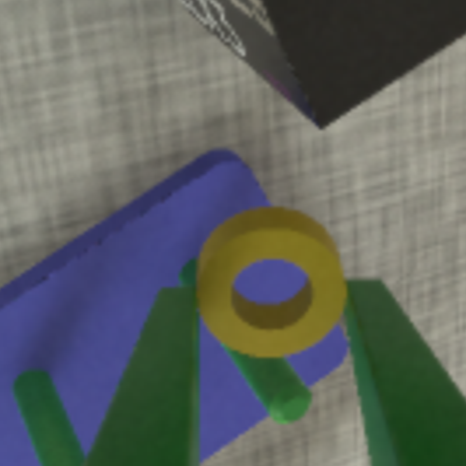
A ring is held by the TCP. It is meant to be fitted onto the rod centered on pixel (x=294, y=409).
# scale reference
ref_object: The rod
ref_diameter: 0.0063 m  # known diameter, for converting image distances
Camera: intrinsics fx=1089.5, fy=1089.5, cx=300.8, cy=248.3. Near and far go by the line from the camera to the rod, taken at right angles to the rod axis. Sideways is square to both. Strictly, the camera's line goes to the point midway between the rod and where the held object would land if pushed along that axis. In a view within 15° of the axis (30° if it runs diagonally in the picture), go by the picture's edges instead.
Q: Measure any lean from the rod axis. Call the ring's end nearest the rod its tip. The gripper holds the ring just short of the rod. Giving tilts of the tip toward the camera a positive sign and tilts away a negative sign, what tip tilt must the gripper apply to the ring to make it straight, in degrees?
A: +13.2°
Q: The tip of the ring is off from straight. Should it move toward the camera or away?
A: toward
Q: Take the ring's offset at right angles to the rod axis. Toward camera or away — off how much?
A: 24.2 mm toward the camera.
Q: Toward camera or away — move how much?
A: 24.2 mm away from the camera.
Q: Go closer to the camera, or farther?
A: Farther.
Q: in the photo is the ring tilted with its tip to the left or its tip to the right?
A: right
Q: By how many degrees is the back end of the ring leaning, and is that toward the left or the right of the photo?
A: 16.4°, toward the left.
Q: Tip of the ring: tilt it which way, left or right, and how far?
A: 16.4° to the left
